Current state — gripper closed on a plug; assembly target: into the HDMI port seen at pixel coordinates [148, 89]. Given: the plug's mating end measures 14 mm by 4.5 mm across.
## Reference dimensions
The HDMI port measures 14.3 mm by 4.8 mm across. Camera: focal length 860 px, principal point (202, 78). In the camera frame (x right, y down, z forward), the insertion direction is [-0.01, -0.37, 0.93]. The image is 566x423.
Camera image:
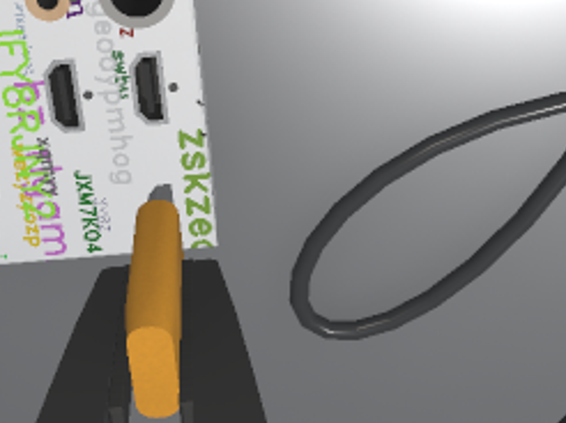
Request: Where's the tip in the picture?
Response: (163, 217)
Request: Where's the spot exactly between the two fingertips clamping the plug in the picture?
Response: (161, 274)
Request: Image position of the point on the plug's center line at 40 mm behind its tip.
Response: (154, 364)
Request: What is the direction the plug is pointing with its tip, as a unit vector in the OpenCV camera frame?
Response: [-0.01, -0.37, 0.93]
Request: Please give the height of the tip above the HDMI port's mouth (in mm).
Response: 27.2 mm
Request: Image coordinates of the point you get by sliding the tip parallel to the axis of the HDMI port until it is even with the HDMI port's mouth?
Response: (167, 151)
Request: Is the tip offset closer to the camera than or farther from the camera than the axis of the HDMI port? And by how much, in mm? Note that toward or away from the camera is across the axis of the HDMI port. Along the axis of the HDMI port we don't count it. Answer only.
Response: farther, 14.1 mm
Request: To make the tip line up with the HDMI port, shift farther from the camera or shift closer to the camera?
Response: closer
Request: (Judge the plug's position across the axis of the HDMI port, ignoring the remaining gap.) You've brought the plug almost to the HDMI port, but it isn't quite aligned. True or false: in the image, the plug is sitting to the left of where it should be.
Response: False
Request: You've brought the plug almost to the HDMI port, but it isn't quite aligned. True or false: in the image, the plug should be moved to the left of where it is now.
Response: True
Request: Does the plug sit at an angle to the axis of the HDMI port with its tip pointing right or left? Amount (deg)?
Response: 0 degrees
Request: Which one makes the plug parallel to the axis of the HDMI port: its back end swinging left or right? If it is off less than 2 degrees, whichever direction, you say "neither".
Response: neither
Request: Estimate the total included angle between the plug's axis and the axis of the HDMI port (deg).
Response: 0 degrees
